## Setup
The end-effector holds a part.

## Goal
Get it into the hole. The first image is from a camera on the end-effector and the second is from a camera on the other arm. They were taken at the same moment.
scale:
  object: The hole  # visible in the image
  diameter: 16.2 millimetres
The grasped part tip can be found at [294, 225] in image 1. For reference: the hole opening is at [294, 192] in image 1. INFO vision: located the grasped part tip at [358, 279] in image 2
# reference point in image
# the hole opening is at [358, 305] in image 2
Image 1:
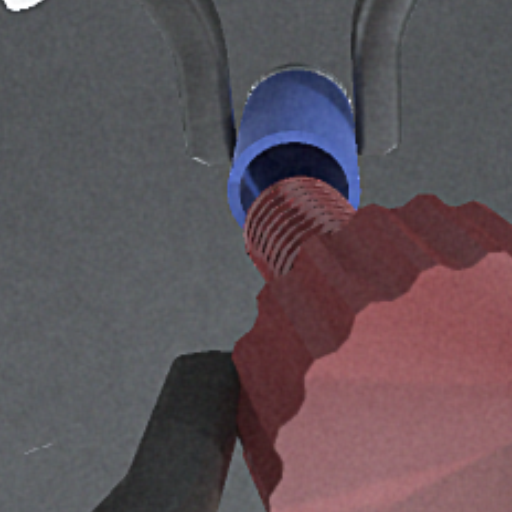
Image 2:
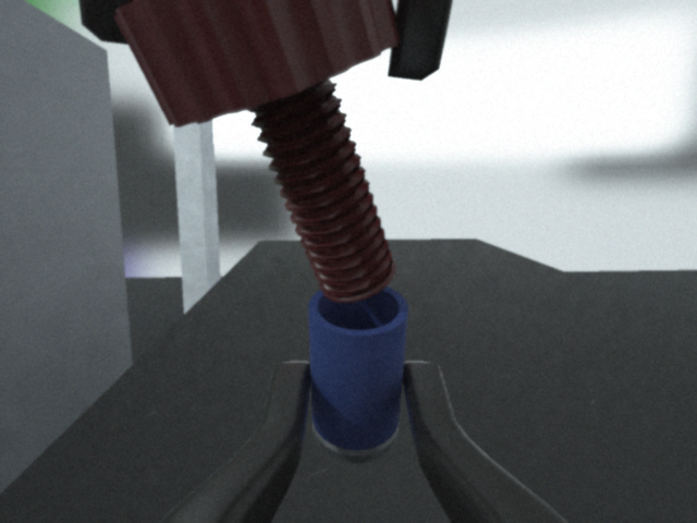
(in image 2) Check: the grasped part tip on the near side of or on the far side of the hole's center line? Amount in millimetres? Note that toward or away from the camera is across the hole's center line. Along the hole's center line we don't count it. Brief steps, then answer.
Image 2: tip at [358, 279], hole at [358, 305]
Image 1: tip at [294, 225], hole at [294, 192]
Let g be the gap along the axis, d the offset away from image 2's camera, and s the offset to the right in image 2
s ≈ 0.0 mm
In image 2 it looks 5.2 mm out along the axis: 0.84 g + 0.54 d = 5.2
In image 1 it looks 4.8 mm out along the axis: 0.43 g + 0.9 d + 0.07 s = 4.8
Solving: g = 4.0 mm, d = 3.4 mm
Final answer: Far side, 3.4 mm
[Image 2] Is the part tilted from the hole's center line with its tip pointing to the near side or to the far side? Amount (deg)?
Far side, 4 degrees
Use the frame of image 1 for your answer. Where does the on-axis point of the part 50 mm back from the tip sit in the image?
[442, 410]
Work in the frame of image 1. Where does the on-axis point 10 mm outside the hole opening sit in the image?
[292, 223]
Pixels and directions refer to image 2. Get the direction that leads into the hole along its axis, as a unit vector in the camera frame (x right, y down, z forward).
[-0.01, 0.90, 0.44]
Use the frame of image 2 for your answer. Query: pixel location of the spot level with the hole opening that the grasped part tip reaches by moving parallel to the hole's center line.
[358, 296]
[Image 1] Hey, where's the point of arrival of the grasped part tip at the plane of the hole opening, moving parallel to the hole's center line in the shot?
[295, 213]
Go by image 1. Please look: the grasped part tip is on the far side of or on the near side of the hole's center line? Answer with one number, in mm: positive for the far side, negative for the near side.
3.4
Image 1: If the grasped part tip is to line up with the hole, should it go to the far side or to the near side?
Near side
